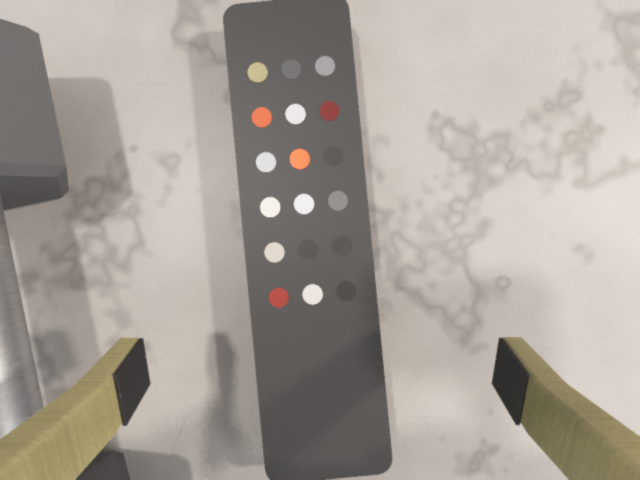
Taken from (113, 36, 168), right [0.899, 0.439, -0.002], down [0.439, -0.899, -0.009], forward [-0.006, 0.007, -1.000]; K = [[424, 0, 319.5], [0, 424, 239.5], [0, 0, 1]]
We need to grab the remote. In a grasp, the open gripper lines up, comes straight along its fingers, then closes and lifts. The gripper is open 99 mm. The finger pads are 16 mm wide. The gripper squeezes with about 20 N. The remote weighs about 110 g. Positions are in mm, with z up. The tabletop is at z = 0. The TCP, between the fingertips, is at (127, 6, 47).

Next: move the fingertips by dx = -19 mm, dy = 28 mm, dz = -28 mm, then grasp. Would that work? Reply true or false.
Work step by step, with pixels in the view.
Open fingertips: (167, 245) and (448, 244)
Their height above the table: 18 mm
Way in: clear.
The fingers overlap it by 3 mm from their tips.
Width at the pads: 45 mm
Once gripped, the pads press on it about 10° from head-on.
Weight: about 110 g
Center of mass: (308, 238)
The pads can hold that.
Answer: true

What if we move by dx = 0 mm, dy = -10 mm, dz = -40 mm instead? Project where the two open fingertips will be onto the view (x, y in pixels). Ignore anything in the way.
(179, 354) and (440, 353)

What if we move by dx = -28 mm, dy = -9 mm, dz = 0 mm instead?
(47, 346) and (394, 345)
